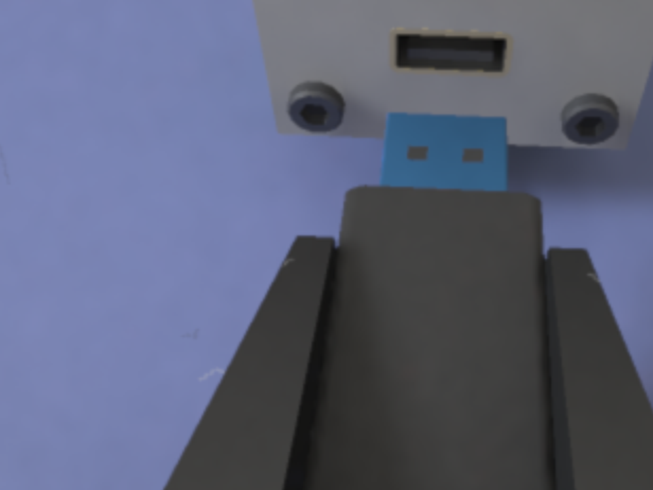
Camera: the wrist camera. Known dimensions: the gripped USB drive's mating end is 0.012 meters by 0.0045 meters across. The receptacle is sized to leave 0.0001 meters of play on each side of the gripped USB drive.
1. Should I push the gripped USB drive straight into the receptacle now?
Yes. It's lined up and straight, so slide it straight in.
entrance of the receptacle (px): [450, 53]
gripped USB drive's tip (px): [446, 129]
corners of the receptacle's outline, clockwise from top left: [394, 33], [507, 37], [503, 72], [395, 67]
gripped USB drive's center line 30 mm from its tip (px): [434, 395]
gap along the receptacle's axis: 12 mm
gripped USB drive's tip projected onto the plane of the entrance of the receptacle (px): [449, 52]
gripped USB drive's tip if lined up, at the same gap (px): [446, 130]
